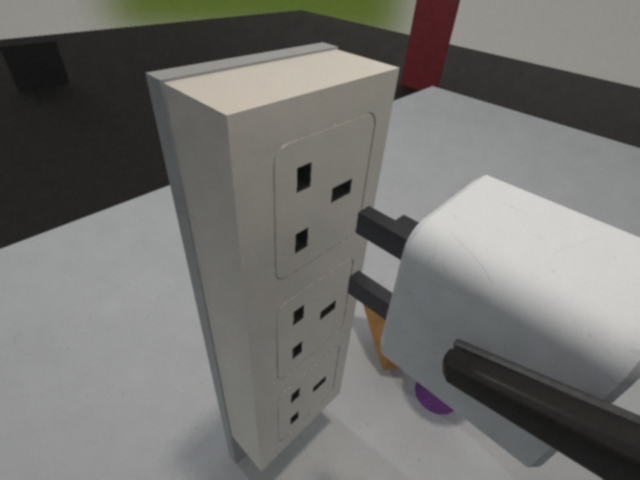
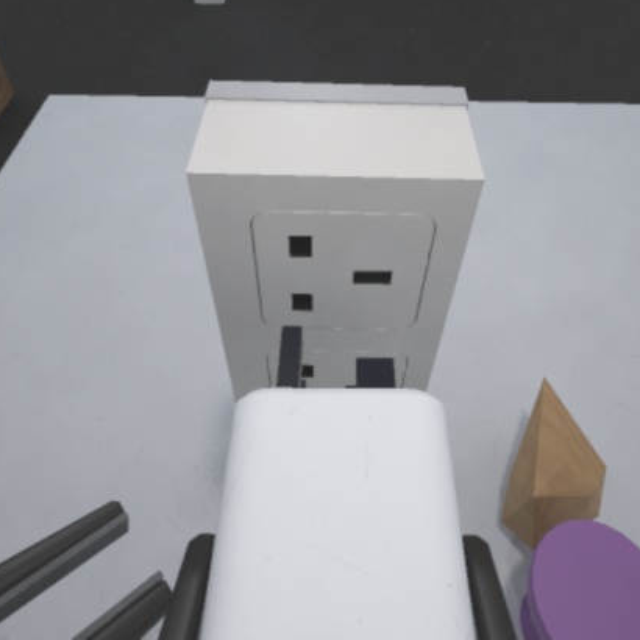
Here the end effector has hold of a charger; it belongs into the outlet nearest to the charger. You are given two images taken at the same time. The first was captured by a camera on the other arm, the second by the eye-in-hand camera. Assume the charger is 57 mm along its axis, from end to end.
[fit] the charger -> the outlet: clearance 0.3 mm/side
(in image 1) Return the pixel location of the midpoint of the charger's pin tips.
x=377, y=236
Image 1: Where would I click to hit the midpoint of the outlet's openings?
x=325, y=199
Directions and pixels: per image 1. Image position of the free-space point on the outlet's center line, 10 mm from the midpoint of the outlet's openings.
x=350, y=213
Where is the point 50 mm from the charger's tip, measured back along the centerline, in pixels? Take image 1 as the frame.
x=566, y=347
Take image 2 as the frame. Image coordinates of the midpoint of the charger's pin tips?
x=339, y=360
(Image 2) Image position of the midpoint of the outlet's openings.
x=341, y=277
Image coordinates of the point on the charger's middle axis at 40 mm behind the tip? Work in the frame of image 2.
x=338, y=589
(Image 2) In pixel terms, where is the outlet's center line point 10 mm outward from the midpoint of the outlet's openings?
x=340, y=313
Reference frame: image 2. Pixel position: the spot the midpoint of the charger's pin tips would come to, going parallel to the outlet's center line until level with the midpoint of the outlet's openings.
x=340, y=282
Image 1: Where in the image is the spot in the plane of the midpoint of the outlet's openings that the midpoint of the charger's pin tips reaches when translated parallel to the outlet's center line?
x=324, y=204
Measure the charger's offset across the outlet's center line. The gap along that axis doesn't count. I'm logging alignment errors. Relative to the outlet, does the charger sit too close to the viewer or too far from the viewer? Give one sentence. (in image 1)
It sits too far from the viewer.
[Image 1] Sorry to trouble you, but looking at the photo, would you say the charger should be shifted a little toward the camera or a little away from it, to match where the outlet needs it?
toward
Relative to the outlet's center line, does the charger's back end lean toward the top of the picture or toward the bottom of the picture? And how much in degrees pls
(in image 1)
0 deg
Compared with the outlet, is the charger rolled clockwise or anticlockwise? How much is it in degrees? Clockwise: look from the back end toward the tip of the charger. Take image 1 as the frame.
anticlockwise, 1 deg
